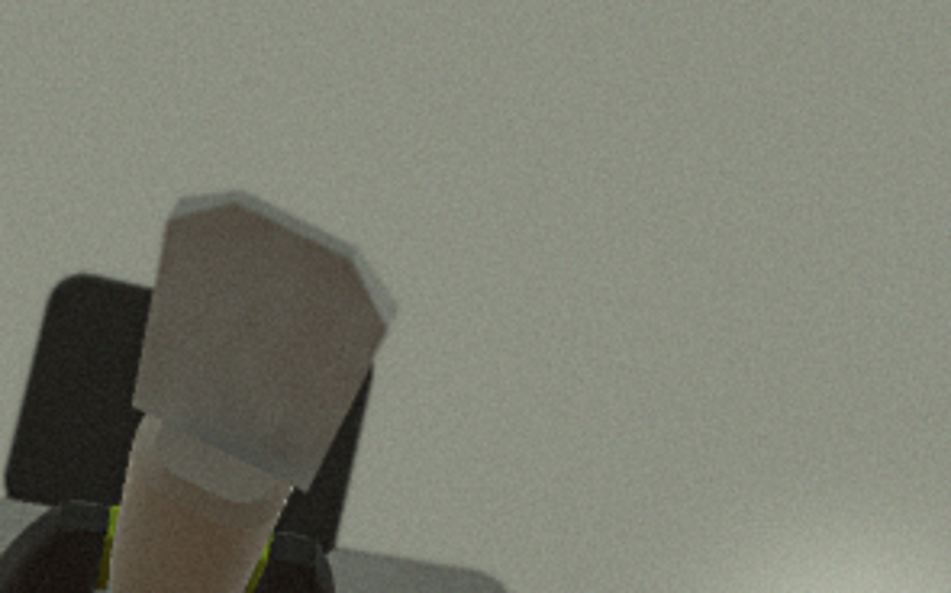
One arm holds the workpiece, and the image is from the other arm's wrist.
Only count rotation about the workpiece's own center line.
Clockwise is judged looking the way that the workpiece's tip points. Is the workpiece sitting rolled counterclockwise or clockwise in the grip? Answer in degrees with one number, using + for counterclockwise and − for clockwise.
18
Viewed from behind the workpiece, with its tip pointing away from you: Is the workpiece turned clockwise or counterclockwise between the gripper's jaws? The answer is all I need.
Counterclockwise
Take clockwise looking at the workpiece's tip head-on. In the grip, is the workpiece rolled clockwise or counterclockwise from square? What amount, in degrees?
Clockwise, 18°
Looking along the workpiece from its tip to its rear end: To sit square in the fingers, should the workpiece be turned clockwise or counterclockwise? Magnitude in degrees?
Counterclockwise, 18°
